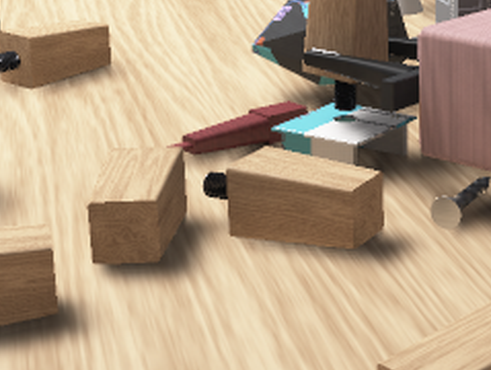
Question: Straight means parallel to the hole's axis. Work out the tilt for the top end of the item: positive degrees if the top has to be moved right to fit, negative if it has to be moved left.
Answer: -3°
